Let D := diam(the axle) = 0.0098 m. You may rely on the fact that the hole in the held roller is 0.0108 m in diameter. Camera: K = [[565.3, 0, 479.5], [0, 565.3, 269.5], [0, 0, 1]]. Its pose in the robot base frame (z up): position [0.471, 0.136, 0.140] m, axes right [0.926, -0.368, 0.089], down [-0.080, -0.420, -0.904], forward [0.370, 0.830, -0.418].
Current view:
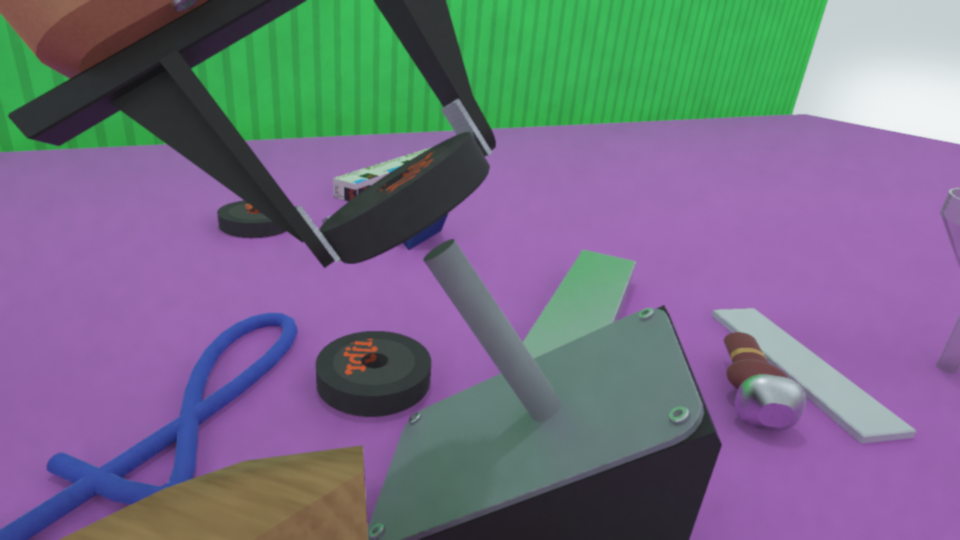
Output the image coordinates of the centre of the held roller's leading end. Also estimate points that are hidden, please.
(416, 213)
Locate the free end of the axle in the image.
(438, 249)
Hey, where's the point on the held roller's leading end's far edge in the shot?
(408, 202)
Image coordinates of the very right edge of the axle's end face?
(454, 239)
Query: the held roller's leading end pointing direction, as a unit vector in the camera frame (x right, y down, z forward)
[0.51, 0.80, 0.32]
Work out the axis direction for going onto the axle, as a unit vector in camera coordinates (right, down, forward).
[0.53, 0.80, 0.29]
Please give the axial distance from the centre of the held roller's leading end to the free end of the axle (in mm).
10.6 mm
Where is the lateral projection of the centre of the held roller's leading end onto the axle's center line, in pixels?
(415, 216)
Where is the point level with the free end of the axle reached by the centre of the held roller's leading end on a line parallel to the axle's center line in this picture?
(439, 246)
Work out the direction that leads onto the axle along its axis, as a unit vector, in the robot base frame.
[0.53, -0.28, -0.80]
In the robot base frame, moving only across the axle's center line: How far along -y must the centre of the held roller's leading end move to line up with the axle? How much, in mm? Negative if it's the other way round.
2.5
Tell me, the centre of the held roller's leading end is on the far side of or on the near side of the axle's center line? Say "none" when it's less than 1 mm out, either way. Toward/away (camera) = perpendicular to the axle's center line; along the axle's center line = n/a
Far side
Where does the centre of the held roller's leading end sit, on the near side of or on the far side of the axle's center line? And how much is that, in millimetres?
Far side, 2.6 mm
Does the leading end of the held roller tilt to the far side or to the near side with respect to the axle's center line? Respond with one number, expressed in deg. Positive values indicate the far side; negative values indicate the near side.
1
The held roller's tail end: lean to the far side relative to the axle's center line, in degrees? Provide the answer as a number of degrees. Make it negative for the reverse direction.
-1
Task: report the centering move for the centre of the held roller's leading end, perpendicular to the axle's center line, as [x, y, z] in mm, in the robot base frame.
[-0.9, -2.5, 0.3]
